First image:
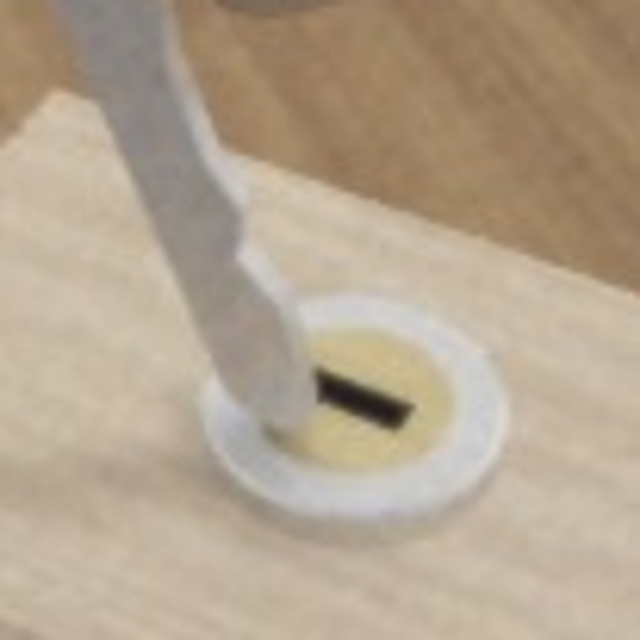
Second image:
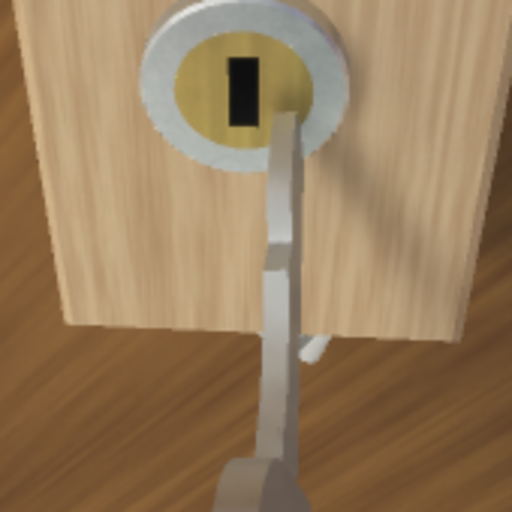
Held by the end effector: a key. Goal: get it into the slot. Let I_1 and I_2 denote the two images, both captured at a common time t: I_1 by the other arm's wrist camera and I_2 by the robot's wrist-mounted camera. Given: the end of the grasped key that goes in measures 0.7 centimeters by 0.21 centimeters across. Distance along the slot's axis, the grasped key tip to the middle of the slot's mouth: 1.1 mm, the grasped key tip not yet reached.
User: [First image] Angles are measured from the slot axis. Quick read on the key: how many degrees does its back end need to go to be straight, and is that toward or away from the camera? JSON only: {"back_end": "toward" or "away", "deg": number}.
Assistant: {"back_end": "toward", "deg": 9}
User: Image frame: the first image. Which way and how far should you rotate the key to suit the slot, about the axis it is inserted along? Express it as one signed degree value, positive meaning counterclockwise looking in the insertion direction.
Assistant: -11°
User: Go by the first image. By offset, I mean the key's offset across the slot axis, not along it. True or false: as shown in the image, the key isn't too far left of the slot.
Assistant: False
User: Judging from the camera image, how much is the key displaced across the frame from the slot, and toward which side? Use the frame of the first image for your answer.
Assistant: 3.6 mm toward the left
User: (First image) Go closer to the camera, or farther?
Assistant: Farther.
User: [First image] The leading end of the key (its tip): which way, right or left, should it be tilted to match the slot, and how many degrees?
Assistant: Left, 19°
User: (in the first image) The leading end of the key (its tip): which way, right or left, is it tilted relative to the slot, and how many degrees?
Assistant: Right, 19°
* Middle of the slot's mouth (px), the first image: [353, 399]
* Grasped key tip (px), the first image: [297, 417]
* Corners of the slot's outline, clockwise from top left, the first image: [310, 364], [417, 405], [398, 435], [290, 392]
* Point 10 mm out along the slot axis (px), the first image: [357, 288]
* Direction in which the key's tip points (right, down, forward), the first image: [0.36, 0.80, 0.48]
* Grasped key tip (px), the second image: [286, 118]
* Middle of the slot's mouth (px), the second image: [243, 92]
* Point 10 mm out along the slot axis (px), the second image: [236, 158]
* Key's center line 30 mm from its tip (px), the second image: [277, 431]
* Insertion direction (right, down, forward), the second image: [0.06, -0.66, 0.74]
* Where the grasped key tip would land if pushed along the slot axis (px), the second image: [287, 111]
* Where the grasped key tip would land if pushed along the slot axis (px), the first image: [297, 429]
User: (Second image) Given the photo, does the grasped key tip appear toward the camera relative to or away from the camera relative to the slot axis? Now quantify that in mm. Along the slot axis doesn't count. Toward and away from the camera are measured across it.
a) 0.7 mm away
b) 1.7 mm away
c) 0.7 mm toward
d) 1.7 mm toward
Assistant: b
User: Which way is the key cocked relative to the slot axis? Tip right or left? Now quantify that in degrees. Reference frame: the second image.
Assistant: Left, 2°
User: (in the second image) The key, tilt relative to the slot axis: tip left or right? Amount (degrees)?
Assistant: Left, 2°
